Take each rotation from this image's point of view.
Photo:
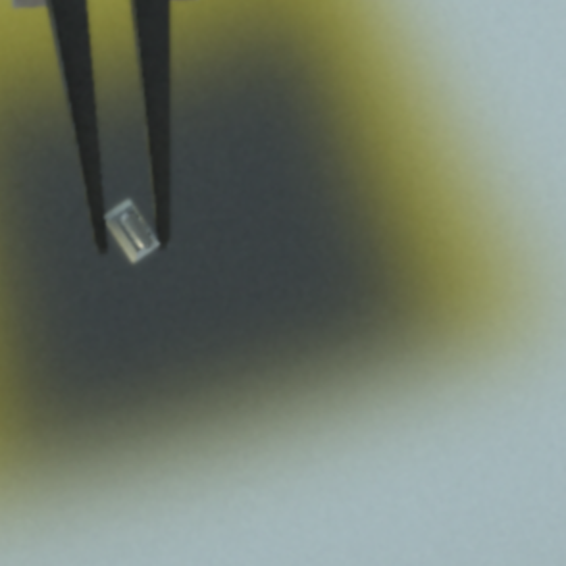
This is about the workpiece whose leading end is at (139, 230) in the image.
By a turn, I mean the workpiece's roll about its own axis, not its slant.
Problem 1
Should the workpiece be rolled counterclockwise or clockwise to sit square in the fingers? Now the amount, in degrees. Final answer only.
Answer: clockwise, 31 degrees
